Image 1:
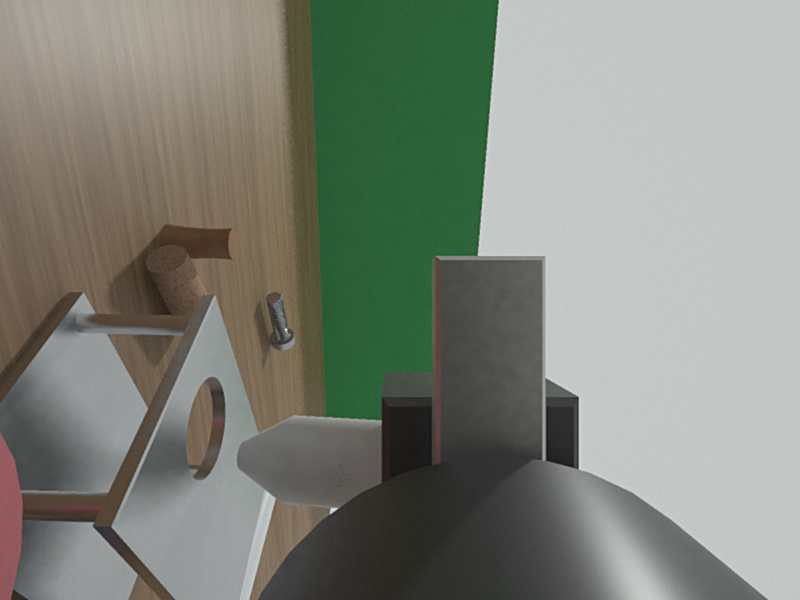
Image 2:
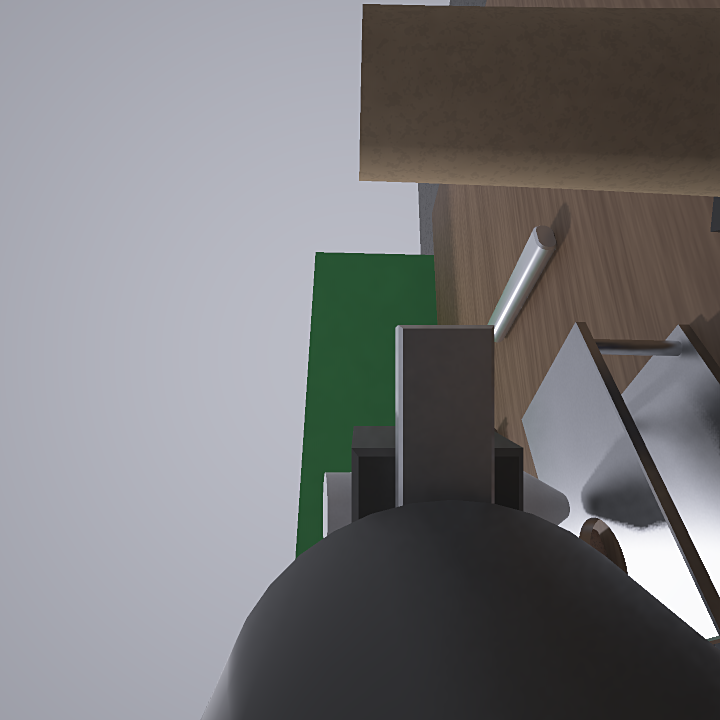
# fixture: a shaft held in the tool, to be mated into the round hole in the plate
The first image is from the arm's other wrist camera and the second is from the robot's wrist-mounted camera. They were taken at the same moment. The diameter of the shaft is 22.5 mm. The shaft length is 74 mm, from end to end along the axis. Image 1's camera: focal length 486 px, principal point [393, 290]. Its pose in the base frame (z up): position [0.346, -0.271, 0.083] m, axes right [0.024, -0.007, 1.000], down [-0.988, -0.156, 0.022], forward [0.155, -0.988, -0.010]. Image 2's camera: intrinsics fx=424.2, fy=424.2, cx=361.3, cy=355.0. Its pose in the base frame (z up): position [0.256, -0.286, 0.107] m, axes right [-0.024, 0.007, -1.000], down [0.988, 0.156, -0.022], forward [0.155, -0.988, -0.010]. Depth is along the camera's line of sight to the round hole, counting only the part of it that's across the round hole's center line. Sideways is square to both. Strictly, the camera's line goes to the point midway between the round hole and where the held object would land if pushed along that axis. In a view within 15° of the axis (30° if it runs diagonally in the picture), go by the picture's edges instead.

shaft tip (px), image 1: [243, 455]
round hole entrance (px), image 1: [207, 427]
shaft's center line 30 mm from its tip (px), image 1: [350, 462]
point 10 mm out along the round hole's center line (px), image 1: [248, 428]
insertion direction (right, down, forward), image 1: [-1.00, -0.02, 0.01]
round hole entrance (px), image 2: [601, 564]
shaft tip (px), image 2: [562, 505]
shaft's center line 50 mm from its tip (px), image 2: [406, 510]
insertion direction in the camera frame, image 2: [1.00, 0.02, 0.01]
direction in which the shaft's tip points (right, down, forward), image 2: [0.99, 0.02, 0.14]
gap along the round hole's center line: 4.5 mm
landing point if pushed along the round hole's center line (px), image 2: [576, 505]
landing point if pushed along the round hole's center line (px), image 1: [227, 454]

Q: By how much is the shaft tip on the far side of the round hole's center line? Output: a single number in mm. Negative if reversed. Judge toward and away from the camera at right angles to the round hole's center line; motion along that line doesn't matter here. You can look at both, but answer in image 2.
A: 8.6

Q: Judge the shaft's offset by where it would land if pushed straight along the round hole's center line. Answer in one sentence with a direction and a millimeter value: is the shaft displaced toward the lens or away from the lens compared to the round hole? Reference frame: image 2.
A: It is displaced 8.6 mm away from the lens.

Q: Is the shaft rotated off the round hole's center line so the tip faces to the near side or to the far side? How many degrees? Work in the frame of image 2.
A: far side, 6.9°

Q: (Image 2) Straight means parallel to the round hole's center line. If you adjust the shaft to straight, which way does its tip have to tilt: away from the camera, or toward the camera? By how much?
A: Toward the camera, 6.9 degrees

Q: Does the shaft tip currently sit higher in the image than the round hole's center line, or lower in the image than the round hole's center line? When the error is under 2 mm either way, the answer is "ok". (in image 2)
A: higher
